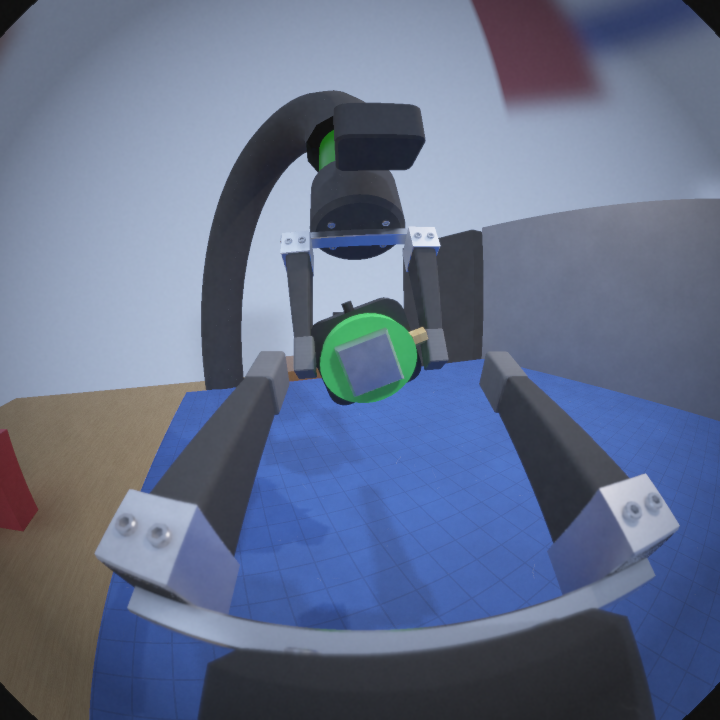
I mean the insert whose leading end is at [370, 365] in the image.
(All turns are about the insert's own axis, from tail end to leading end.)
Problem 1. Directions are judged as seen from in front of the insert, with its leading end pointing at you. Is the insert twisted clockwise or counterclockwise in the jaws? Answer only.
Counterclockwise
